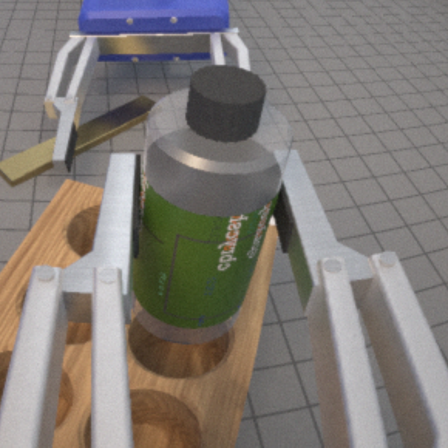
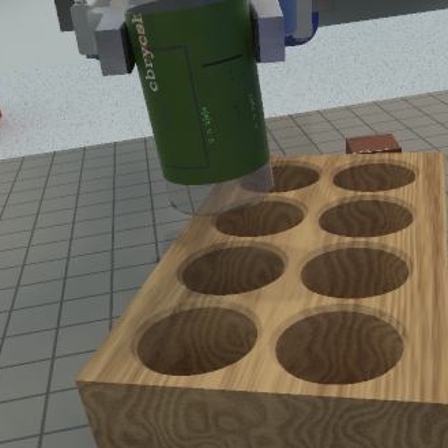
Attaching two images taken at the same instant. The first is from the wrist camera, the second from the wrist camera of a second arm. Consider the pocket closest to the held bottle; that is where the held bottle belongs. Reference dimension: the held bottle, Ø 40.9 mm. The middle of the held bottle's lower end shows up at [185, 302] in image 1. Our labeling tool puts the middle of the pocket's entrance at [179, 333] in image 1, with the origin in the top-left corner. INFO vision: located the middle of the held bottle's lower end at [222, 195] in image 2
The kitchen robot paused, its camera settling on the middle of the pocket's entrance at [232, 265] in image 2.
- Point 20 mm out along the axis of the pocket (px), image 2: [225, 220]
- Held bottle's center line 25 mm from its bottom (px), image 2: [210, 131]
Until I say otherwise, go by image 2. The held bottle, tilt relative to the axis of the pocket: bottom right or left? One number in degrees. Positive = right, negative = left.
2
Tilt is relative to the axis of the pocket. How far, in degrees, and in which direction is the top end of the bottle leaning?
2° to the left
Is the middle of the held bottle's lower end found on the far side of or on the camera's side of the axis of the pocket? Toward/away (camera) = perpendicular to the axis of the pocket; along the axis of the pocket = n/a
Far side
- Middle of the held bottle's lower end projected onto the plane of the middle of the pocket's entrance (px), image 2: [232, 261]
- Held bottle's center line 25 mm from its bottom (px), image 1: [194, 261]
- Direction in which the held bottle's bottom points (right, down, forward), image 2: [0.14, 0.83, 0.54]
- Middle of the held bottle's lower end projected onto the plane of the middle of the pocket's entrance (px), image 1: [179, 340]
